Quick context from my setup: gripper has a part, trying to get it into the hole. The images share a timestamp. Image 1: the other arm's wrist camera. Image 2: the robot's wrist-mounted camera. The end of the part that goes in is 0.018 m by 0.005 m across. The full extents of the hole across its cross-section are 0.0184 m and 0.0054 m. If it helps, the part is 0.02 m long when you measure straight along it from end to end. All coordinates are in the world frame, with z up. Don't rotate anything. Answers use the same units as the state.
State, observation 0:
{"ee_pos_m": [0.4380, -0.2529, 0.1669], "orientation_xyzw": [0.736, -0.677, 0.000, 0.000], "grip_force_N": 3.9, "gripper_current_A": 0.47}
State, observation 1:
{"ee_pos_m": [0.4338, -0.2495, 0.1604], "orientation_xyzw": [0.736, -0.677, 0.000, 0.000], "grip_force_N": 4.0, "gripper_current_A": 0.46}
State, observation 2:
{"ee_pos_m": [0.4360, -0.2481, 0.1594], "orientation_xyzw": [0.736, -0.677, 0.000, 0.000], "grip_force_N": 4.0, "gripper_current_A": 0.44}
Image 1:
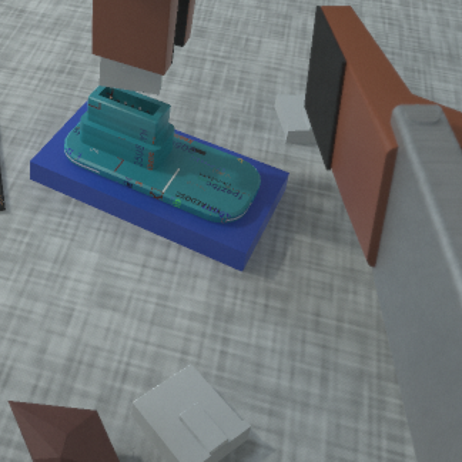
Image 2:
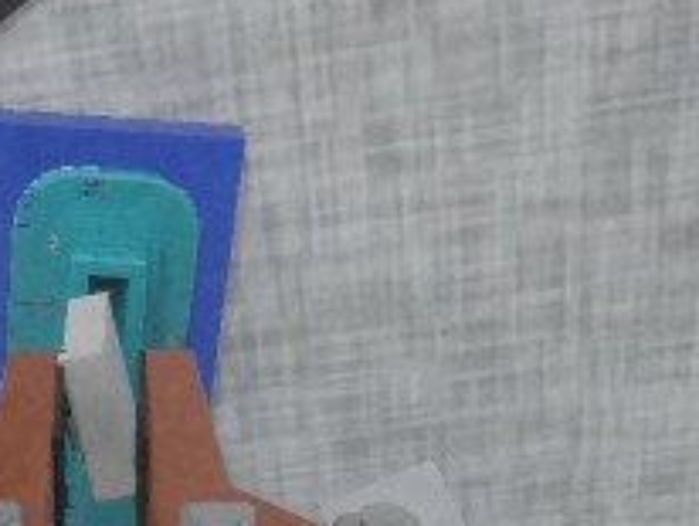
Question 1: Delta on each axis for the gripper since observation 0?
[-0.0020, 0.0048, -0.0075]
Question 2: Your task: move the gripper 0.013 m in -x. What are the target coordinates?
[0.4230, -0.2481, 0.1594]
